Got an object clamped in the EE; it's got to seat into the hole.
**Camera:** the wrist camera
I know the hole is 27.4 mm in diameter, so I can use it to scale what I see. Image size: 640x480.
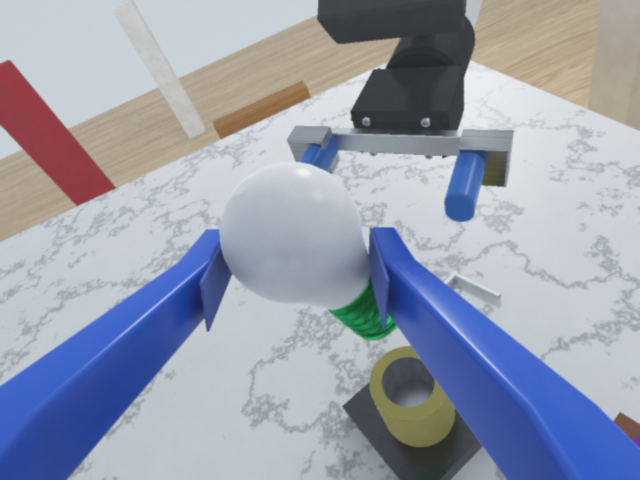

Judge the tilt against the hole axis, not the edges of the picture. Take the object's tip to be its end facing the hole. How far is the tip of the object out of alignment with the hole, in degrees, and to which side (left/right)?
20 degrees, right
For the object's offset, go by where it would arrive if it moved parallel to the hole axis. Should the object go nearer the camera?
No
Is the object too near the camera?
Yes
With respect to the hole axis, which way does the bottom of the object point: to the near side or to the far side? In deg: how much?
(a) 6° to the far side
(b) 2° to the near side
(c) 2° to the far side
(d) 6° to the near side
d
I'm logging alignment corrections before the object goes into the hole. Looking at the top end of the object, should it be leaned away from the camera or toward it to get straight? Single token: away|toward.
toward
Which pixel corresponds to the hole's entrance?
[407, 380]
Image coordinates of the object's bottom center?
[380, 313]
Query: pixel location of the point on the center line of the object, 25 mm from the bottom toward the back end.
[344, 281]
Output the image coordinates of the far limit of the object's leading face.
[373, 294]
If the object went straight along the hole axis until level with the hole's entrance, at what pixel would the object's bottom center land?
[406, 383]
